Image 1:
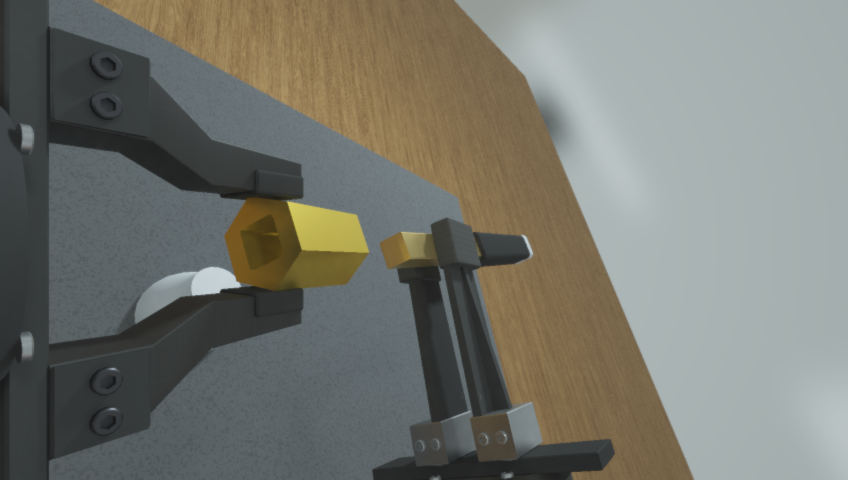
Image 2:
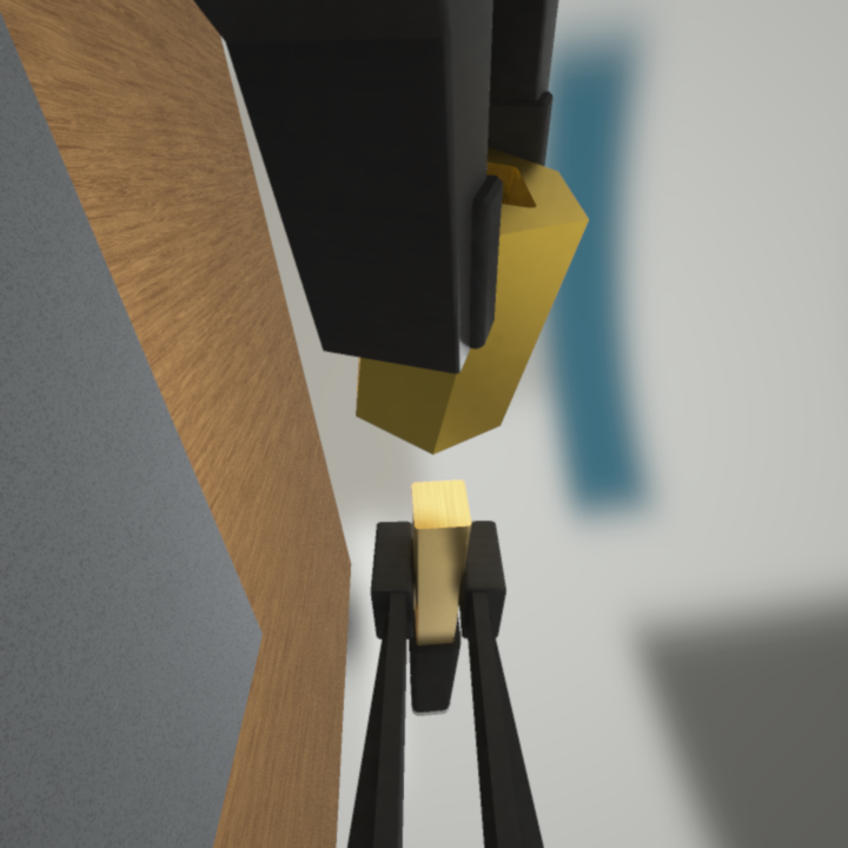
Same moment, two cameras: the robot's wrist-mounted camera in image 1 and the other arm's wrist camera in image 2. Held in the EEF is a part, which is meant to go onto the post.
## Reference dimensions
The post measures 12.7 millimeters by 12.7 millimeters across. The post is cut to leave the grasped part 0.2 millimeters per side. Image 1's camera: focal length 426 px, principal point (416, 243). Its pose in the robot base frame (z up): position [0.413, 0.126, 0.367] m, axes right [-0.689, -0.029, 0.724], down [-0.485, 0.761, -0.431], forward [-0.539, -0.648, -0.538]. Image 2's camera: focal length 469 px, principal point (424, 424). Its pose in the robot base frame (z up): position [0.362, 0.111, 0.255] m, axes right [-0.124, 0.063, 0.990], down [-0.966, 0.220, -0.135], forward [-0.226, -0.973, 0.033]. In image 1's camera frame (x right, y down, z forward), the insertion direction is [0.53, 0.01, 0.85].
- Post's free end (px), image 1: (394, 250)
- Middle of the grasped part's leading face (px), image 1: (335, 246)
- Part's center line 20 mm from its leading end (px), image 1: (300, 244)
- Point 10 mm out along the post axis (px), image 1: (380, 250)
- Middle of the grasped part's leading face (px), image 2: (426, 392)
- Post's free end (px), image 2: (440, 503)
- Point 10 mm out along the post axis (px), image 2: (442, 477)
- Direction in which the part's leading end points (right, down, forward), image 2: [-0.16, 0.66, 0.73]
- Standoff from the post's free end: 32 mm
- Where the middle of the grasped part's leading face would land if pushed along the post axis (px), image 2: (425, 493)
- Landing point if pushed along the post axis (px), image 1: (386, 247)

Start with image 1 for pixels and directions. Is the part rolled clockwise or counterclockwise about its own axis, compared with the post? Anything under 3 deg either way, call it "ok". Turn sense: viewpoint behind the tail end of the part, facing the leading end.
ok

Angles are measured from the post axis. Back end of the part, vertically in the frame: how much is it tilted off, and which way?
2°, up

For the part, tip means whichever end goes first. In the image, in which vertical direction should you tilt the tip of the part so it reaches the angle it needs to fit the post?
Up

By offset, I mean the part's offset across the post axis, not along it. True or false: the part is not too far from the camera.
False

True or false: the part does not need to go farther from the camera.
True

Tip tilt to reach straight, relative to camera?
9° toward the camera.

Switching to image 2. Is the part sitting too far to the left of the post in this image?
Yes

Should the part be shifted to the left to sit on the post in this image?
No

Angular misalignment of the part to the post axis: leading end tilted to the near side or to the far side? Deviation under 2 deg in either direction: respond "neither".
neither
